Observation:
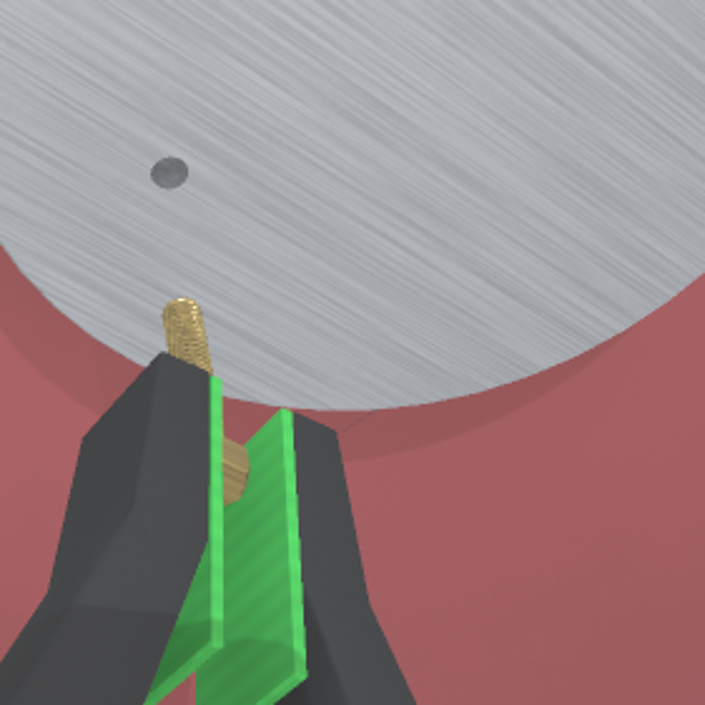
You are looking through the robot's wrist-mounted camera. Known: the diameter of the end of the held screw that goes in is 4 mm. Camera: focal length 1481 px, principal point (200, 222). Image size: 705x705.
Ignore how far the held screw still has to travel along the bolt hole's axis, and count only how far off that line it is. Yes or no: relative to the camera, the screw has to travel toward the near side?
Yes
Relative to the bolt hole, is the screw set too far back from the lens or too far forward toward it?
Too far back from the lens, 1.2 mm.
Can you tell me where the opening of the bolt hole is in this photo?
(169, 173)
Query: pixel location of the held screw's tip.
(181, 312)
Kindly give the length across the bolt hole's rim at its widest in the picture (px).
38 px
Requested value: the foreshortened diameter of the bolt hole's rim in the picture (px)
31 px
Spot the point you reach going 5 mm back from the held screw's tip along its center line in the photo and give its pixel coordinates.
(187, 344)
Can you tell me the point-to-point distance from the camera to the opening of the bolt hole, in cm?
16.5 cm
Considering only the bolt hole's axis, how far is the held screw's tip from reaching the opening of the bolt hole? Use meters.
0.0231 m
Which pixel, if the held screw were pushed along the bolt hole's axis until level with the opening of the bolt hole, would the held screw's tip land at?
(158, 183)
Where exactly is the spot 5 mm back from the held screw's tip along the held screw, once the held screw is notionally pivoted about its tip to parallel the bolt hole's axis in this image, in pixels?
(187, 344)
